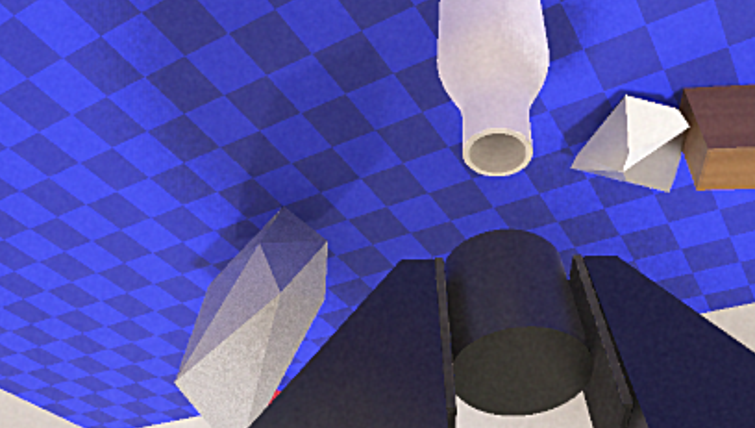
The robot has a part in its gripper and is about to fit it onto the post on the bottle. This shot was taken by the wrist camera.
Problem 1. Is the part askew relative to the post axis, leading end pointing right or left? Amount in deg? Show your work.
Leading end at (501, 272)
10 mm back along its center line: (512, 331)
If it were straight, that would be at (505, 339)
The difference has a component of 8.2 px right
At about 7.88 px/mm, that's 8.2 / 7.88 = 1.0 mm
Its tail end leans asin(1.0 / 10) = 6° that way, so its leading end points left
Answer: Left, 6°
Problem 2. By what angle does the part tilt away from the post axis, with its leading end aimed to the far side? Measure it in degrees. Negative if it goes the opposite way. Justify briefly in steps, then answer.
If it were straight, the part would be seen about 56° from end-on
It's seen about 47° from end-on
Its tail end leans 56 - 47 = 9° to the near side, so its leading end points to the far side
Answer: 9
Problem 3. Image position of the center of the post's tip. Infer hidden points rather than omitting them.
(497, 153)
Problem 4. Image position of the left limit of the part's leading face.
(441, 278)
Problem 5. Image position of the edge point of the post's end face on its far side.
(498, 177)
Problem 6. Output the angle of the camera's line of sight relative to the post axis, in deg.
46°
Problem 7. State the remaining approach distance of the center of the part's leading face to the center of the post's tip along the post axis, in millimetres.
23.3 mm
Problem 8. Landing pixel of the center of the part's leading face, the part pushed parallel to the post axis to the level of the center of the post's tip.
(495, 153)
